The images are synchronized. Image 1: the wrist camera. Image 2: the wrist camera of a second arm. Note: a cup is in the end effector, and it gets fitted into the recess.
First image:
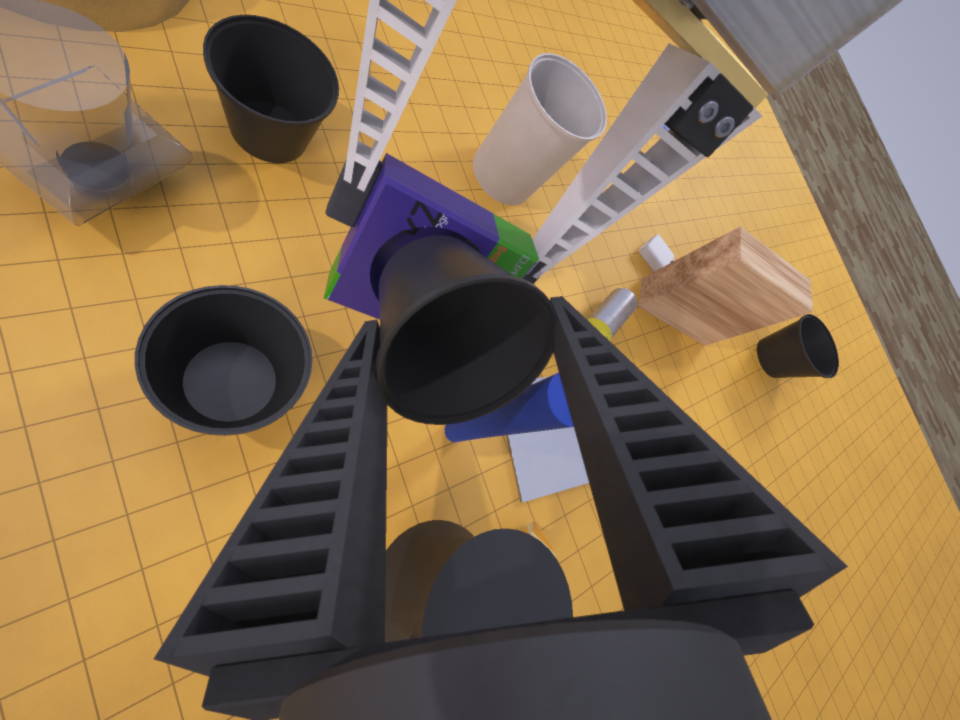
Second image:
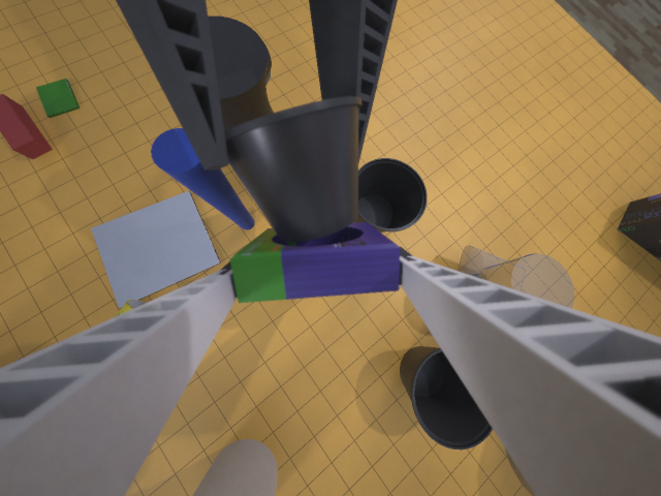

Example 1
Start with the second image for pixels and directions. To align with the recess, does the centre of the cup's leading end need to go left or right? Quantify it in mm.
Left, 0.5 mm
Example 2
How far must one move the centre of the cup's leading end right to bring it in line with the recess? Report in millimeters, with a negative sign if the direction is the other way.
-0.5
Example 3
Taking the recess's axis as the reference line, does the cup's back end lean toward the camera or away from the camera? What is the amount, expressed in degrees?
Toward, 9°
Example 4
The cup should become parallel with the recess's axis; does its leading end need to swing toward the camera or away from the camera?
Toward
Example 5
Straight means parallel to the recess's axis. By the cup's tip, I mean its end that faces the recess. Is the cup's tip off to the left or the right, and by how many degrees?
The right, 12°
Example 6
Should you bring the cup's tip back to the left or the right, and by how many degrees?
The left, 12°
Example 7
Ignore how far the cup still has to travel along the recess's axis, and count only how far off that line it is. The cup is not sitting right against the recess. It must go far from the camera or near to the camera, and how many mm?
Far from the camera, by 2.3 mm.
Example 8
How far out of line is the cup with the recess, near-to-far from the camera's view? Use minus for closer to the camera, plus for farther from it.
-2.3 mm
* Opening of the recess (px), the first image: [429, 279]
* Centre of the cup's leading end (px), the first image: [431, 284]
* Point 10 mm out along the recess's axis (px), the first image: [430, 296]
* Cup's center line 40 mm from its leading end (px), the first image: [471, 358]
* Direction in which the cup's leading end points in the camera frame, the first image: [-0.36, -0.66, 0.66]
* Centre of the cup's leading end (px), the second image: [318, 222]
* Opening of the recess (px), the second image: [317, 234]
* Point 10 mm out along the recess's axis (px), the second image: [316, 213]
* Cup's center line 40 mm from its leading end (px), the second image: [288, 126]
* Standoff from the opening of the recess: 5.8 mm
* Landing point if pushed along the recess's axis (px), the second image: [319, 235]
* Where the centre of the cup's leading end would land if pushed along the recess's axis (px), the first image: [431, 274]
